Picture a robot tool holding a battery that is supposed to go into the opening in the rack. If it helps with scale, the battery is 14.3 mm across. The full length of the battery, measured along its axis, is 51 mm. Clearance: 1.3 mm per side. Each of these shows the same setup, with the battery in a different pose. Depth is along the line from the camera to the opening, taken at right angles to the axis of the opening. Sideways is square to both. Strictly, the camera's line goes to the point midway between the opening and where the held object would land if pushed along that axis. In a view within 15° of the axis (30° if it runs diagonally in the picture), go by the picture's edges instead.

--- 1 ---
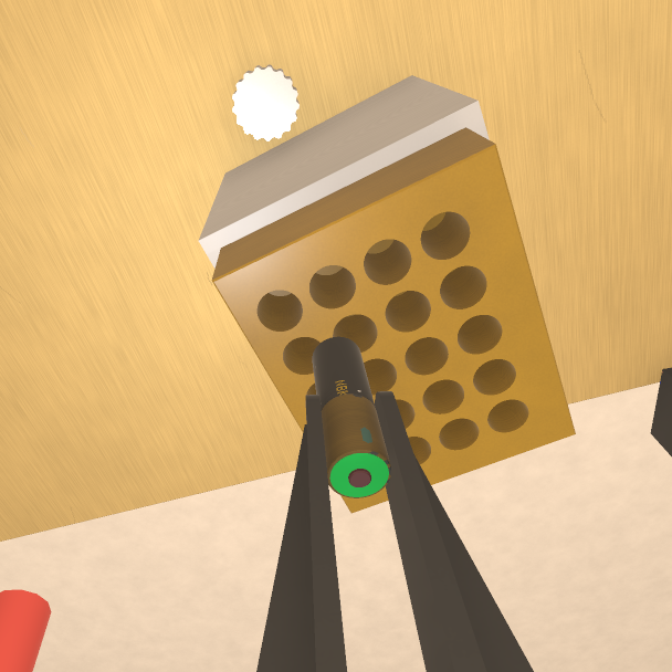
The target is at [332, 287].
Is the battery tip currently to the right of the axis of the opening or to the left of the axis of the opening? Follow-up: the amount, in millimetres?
2.6 mm left
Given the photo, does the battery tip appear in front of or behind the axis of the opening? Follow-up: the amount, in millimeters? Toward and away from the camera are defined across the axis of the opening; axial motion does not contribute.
1.5 mm behind
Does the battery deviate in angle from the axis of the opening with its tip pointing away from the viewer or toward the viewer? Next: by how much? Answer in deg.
2° toward
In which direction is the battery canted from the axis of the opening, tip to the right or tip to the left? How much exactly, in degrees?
1° left
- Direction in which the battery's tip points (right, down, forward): [-0.04, -0.55, 0.83]

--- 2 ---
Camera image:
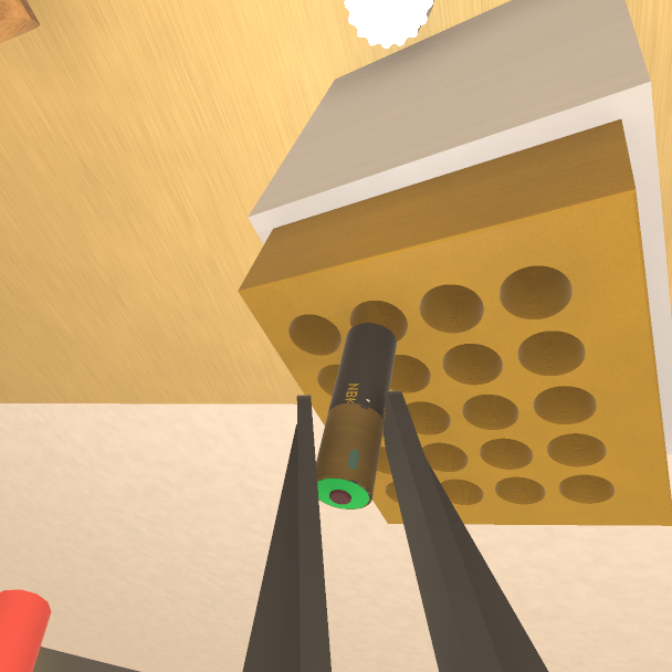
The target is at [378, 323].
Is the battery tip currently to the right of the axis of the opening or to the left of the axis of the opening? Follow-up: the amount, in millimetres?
0.5 mm left
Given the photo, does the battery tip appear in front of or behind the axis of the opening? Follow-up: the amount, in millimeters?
0.5 mm behind
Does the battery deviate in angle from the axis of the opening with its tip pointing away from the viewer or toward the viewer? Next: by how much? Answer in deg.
1° toward
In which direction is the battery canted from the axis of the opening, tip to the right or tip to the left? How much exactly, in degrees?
4° left
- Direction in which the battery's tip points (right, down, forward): [0.23, -0.75, 0.63]

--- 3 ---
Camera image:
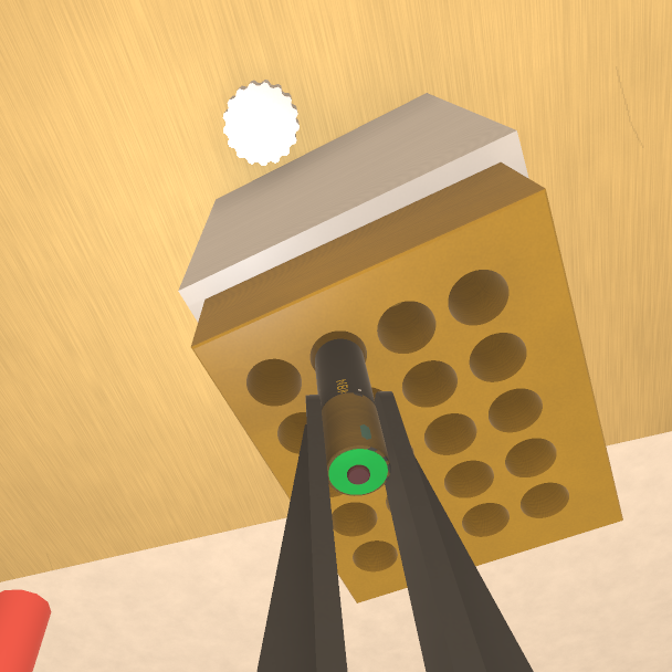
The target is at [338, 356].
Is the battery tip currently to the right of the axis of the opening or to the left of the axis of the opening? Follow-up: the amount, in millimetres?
0.0 mm
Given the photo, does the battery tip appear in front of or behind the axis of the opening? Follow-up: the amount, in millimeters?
0.0 mm
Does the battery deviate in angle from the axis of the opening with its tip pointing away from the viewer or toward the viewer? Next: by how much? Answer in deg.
0°
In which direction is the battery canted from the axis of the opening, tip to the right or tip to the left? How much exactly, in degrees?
0°
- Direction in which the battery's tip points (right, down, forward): [-0.01, -0.52, 0.85]

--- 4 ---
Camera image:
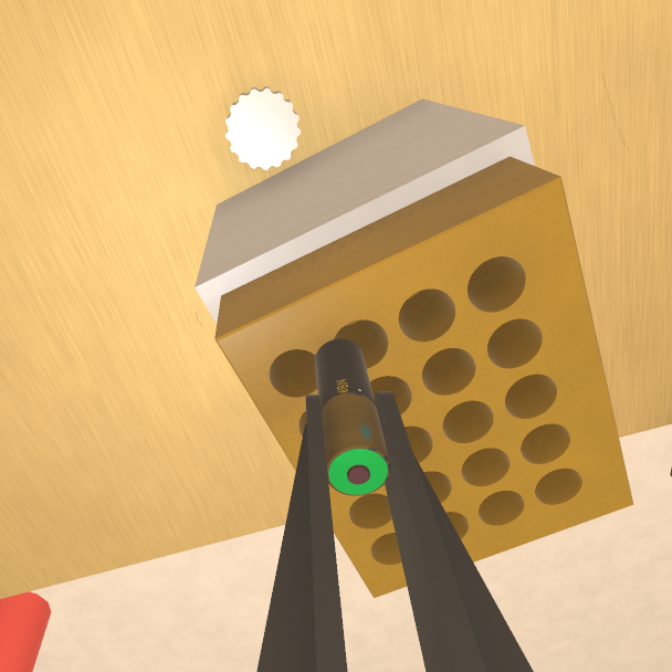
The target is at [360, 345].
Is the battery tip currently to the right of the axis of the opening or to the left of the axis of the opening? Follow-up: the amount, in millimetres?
7.3 mm left
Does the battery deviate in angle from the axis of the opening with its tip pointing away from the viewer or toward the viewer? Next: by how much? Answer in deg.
1° toward
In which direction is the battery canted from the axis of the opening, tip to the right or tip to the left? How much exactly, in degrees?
3° right
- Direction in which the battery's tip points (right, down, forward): [-0.01, -0.52, 0.85]

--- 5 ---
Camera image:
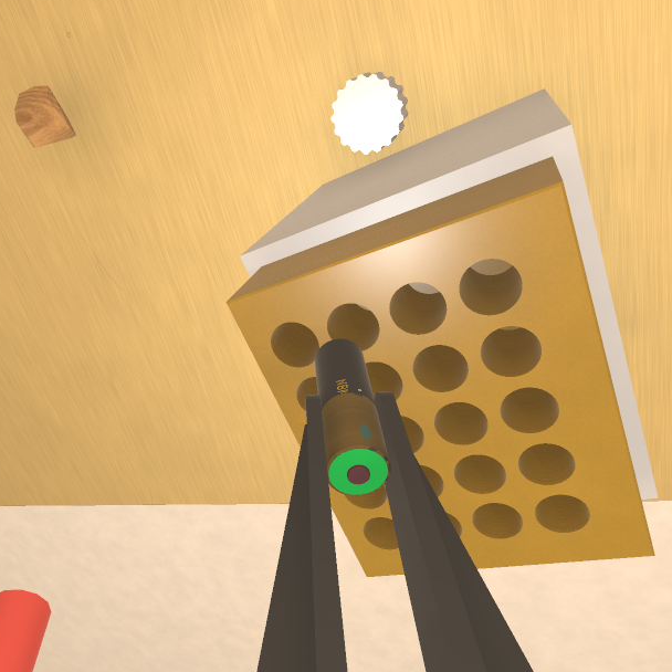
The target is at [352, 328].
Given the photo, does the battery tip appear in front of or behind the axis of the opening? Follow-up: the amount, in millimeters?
2.0 mm behind
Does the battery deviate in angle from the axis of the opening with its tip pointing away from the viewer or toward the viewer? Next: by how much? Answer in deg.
7° away
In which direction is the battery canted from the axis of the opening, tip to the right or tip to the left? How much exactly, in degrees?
17° left
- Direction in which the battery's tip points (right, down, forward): [-0.01, -0.52, 0.85]

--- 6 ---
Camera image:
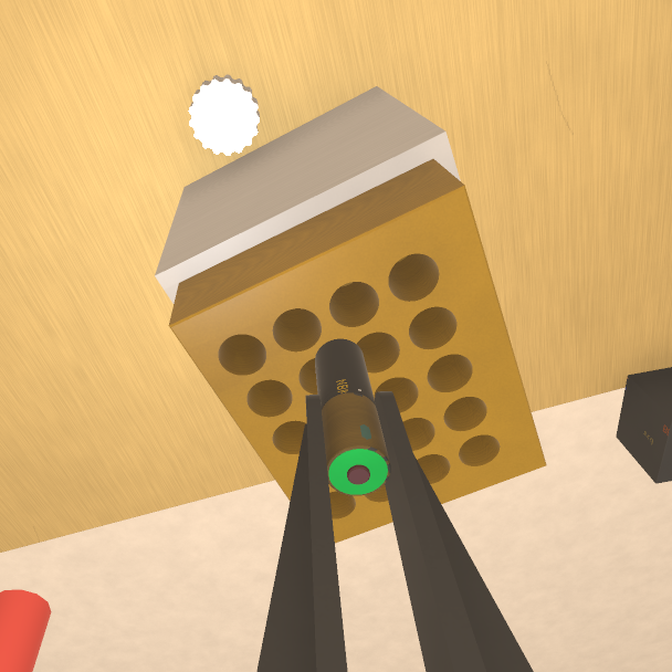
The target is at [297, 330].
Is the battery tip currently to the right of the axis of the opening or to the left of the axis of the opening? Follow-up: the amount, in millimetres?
11.1 mm right
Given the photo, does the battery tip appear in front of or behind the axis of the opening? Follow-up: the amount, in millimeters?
4.8 mm in front
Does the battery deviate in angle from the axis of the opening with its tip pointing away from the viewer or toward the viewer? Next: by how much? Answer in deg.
3° away
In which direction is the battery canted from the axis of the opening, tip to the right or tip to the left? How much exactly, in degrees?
3° right
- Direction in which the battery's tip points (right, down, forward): [-0.01, -0.52, 0.85]

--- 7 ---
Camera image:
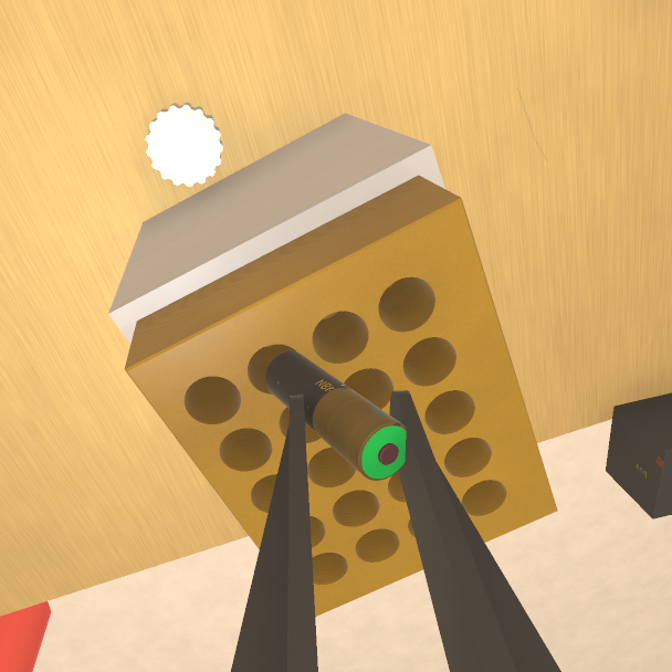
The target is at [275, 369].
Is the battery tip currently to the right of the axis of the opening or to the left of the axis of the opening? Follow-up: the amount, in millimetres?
2.9 mm right
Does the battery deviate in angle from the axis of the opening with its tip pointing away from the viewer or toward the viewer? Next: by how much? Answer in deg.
2° away
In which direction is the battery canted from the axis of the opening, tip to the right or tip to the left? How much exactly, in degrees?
19° left
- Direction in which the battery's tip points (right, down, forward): [-0.44, -0.35, 0.82]

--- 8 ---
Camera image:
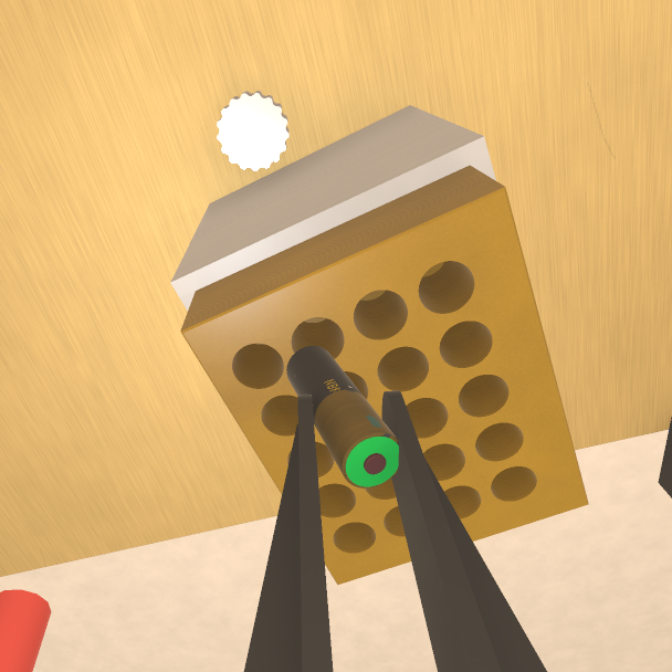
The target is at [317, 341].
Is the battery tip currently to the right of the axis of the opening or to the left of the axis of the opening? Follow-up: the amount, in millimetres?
3.2 mm left
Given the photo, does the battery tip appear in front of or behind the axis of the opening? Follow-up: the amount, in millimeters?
0.1 mm behind
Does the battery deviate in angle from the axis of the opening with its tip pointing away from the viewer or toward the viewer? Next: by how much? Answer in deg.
2° away
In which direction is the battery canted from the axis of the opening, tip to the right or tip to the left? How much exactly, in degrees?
14° left
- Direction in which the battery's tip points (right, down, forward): [-0.25, -0.43, 0.87]
